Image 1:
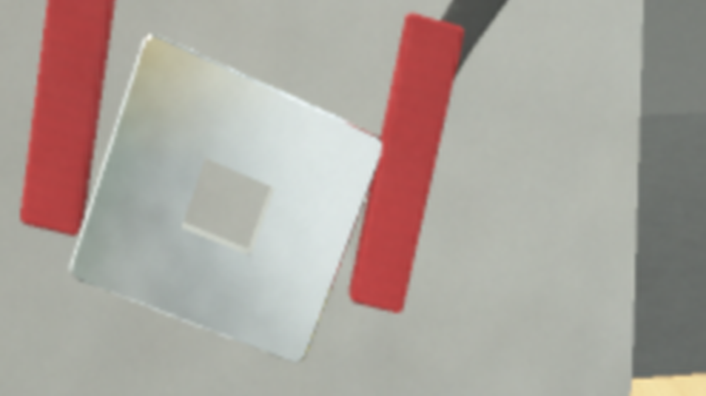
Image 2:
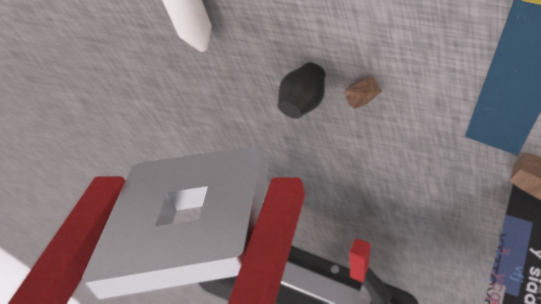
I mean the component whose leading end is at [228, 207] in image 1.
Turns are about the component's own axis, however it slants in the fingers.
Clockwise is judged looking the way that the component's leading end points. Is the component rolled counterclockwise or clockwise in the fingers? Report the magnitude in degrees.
9.3 degrees counterclockwise
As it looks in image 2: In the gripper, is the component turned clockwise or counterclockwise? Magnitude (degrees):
9.3 degrees counterclockwise
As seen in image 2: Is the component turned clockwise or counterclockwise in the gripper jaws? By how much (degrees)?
9.3 degrees counterclockwise
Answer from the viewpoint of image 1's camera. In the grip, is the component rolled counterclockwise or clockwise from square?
clockwise
